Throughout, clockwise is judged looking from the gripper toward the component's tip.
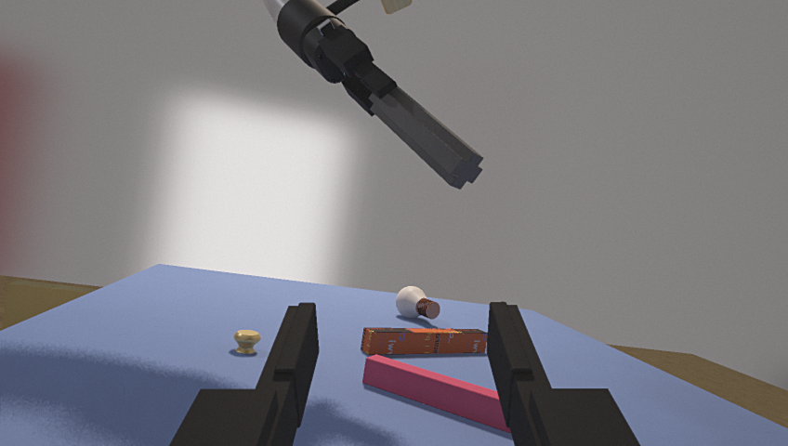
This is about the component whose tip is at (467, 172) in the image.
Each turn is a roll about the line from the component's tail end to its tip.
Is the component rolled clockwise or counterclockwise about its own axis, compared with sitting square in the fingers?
clockwise
